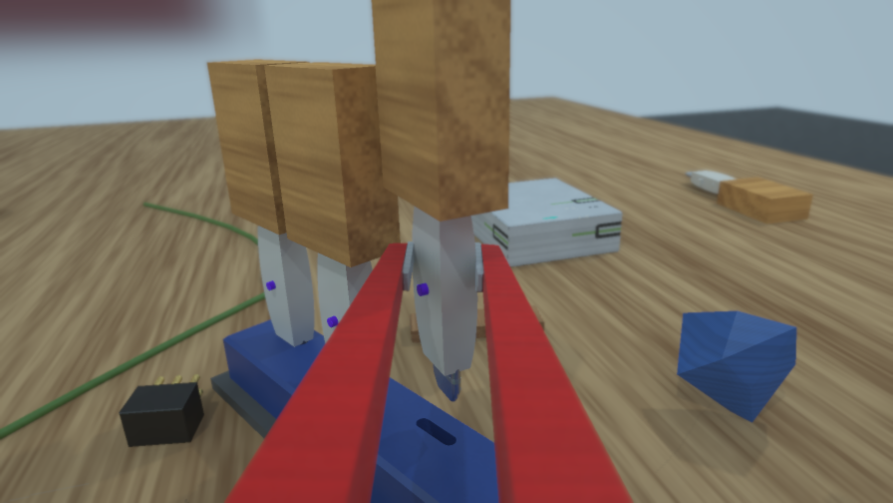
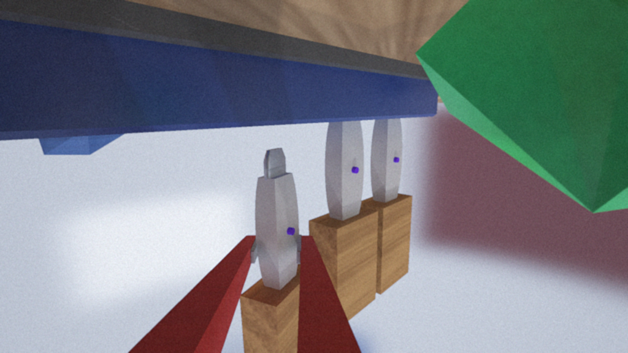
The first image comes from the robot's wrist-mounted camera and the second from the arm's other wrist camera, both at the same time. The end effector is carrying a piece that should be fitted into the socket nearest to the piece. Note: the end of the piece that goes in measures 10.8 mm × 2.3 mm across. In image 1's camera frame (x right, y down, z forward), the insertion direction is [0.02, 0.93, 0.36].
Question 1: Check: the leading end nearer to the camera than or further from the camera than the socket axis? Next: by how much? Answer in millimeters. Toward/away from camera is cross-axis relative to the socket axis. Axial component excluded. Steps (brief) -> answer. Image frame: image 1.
Image 1: leading end at (447, 392), socket at (435, 431)
Image 2: leading end at (274, 148), socket at (281, 122)
Let g be the gap along the axis, d the offset away from image 1's camera, and s the offset to the right in image 1
s ≈ 2.9 mm
In image 1 it looks 8.1 mm out along the axis: 0.78 g + 0.63 d - 0.01 s = 8.1
In image 2 it looks 7.9 mm out along the axis: 1.0 g - 0.03 d = 7.9
Solving: g = 8.0 mm, d = 3.0 mm
Answer: 3.0 mm further
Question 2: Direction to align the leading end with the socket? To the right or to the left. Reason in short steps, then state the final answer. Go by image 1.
Leading end at (447, 392), socket at (435, 431)
Gap along the axis ≈ 8.0 mm
Pushed straight in, it lands at (448, 422)
Its miss has a component of 12.7 px to the right
Scale that way ≈ 4.43 px/mm
Offset = 12.7 / 4.43 = 2.9 mm
Answer: left
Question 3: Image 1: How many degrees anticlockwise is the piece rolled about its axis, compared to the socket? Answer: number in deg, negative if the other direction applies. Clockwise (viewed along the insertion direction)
-17
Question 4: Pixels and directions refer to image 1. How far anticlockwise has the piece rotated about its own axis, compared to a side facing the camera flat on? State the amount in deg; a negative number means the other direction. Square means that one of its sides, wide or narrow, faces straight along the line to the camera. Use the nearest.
+26
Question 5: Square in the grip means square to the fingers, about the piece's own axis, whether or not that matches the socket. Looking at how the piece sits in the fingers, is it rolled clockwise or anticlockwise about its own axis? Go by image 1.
anticlockwise
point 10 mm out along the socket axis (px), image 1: (434, 393)
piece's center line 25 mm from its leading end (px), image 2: (277, 224)
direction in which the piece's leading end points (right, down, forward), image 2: [-0.02, -0.98, -0.22]
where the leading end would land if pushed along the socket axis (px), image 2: (273, 122)
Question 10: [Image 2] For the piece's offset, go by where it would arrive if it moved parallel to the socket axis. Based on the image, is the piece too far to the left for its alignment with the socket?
Yes
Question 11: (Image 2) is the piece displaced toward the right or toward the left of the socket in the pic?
toward the left
